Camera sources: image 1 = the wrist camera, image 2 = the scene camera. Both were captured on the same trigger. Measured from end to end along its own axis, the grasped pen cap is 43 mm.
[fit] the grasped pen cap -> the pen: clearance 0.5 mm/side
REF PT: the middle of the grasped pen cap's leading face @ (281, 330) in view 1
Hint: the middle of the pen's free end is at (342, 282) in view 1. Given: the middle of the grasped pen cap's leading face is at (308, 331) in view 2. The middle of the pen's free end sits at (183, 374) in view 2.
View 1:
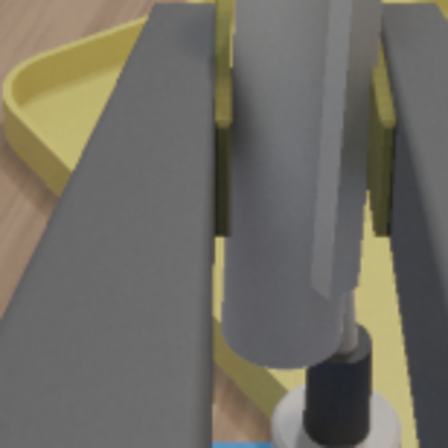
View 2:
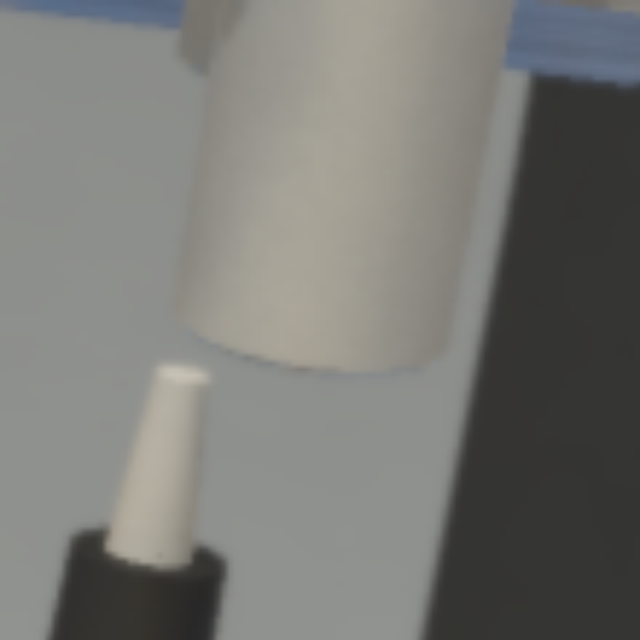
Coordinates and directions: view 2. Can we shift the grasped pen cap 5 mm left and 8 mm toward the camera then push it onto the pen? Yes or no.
No. Tilt the grasped pen cap's back end 4 deg away from the camera, pivoting on its lower end. Then make that move, and guide it straight on.
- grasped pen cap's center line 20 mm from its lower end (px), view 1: (293, 140)
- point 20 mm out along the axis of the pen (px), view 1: (350, 107)
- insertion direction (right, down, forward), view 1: [0.00, 0.91, 0.41]
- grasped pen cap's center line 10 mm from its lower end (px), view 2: (352, 84)
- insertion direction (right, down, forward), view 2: [-0.13, 0.89, 0.45]
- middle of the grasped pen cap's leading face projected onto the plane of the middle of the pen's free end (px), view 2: (306, 344)
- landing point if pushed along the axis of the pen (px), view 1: (281, 334)
